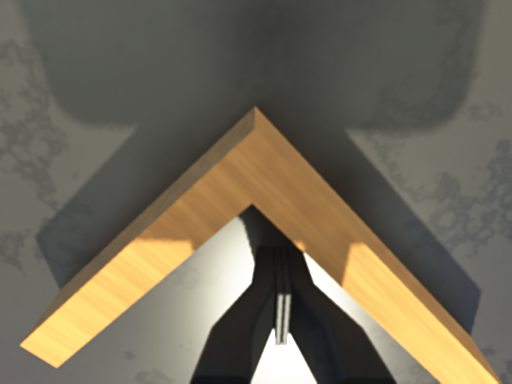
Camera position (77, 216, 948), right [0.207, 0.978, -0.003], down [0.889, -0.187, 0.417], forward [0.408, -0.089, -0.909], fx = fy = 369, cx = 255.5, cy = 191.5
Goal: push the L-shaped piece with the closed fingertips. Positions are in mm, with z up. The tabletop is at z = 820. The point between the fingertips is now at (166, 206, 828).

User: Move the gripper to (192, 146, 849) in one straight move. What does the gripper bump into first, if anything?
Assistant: Nothing

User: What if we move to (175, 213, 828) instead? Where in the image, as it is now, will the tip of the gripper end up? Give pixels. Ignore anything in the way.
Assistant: (298, 286)

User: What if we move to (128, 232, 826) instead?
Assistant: (330, 169)

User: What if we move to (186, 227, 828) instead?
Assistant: (337, 301)
